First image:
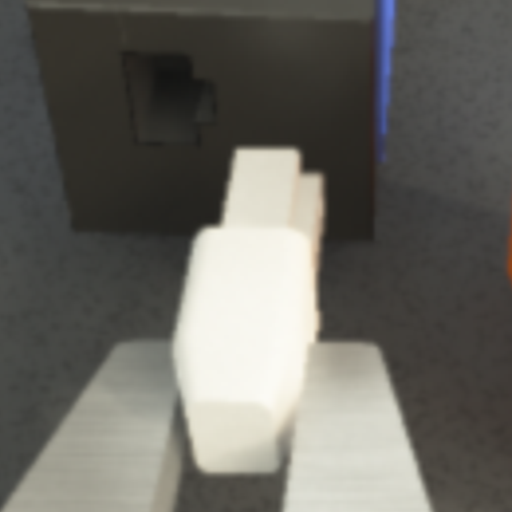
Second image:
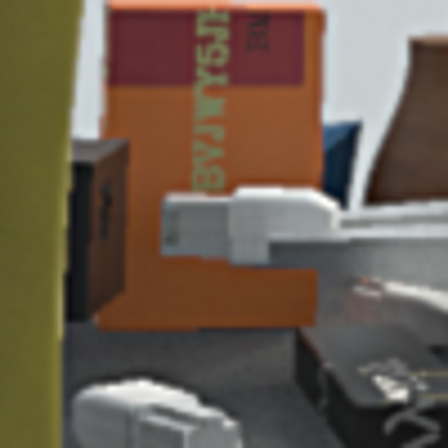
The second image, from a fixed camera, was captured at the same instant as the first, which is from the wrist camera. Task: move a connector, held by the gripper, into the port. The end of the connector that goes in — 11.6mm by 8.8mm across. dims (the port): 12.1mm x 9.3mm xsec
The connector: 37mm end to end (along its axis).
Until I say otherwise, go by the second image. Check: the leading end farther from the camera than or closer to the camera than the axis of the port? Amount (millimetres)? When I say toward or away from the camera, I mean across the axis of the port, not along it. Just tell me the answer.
Farther, 14 mm
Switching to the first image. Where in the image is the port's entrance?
[162, 100]
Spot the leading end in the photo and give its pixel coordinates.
[272, 190]
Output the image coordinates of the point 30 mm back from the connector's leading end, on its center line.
[241, 386]
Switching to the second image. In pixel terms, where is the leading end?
[163, 224]
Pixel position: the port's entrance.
[104, 211]
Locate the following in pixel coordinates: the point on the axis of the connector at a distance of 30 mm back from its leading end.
[303, 229]
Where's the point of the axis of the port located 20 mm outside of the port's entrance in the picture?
[199, 214]
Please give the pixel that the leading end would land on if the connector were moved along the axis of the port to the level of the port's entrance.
[117, 223]
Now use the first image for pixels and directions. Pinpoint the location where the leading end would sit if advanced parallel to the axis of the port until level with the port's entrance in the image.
[280, 136]
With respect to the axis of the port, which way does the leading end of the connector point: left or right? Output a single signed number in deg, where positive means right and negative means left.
0
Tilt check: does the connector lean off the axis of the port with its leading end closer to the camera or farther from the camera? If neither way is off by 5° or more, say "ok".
ok
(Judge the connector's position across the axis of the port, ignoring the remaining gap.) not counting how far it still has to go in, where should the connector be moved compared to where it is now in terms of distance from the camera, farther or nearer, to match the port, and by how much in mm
nearer, 1 mm
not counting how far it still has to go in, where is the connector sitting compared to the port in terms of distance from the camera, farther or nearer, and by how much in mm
farther, 1 mm
